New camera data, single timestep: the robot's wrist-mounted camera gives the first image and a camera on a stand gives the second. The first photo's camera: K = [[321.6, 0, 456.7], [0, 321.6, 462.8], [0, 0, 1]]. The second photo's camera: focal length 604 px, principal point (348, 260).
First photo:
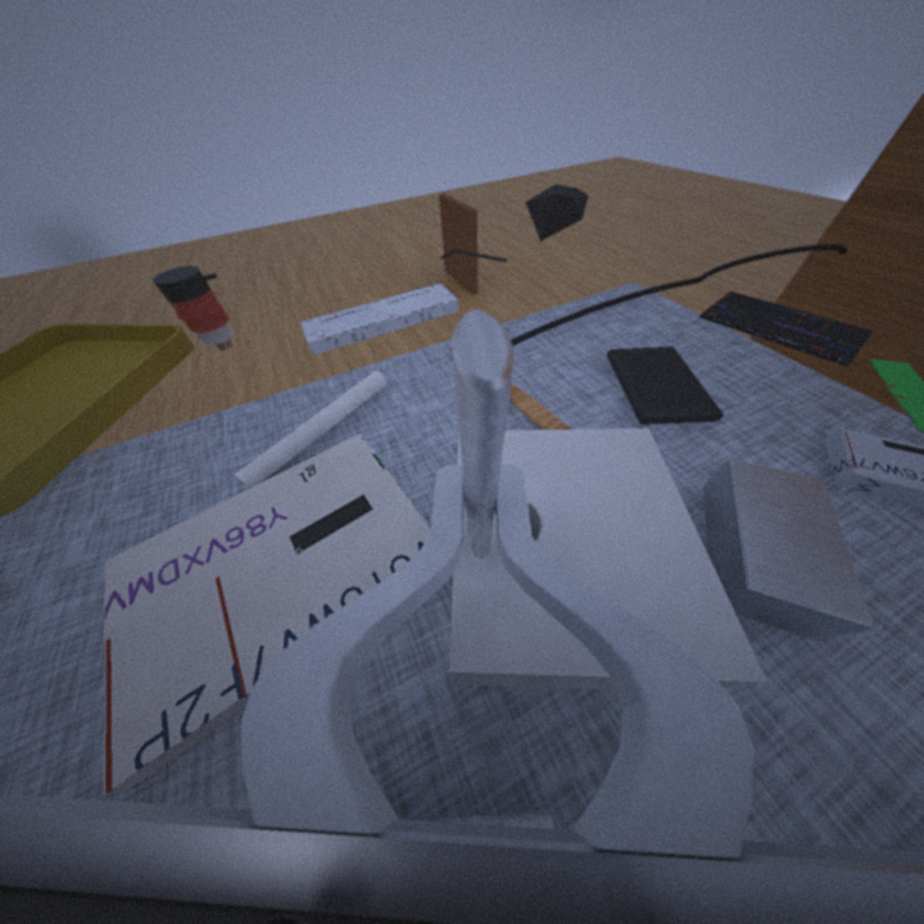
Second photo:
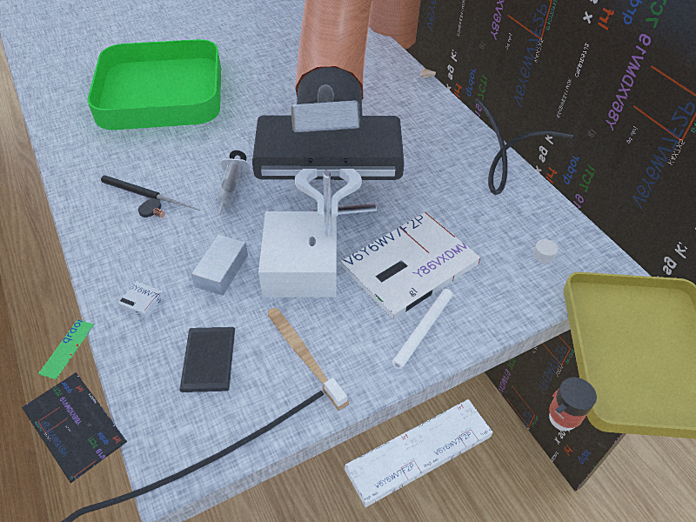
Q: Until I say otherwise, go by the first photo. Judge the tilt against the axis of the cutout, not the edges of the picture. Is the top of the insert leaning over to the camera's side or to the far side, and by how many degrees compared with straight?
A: To the camera's side, 8 degrees.
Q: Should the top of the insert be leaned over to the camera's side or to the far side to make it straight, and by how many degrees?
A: To the far side, 8 degrees.
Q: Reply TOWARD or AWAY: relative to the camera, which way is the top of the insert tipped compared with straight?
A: TOWARD
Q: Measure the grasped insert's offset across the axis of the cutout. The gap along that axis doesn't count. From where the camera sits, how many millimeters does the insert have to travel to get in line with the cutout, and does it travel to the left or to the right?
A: 14 mm, to the right
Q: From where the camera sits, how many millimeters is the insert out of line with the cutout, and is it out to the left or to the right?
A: 14 mm, to the left
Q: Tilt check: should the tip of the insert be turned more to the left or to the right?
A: right
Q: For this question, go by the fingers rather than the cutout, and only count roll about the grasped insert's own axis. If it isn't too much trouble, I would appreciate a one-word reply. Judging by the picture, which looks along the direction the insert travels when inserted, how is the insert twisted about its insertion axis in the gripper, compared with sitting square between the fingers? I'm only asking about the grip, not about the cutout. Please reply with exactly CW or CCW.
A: CCW
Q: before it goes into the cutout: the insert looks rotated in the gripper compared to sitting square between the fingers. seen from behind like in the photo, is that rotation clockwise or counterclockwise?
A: counterclockwise
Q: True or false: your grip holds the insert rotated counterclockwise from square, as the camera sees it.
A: True
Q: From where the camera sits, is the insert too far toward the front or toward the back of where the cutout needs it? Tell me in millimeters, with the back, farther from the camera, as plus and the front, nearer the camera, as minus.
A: -9 mm
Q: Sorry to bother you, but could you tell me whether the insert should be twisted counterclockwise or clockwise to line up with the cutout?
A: Clockwise
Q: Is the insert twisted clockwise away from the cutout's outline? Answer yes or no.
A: No
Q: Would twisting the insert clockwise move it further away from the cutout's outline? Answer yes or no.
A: No
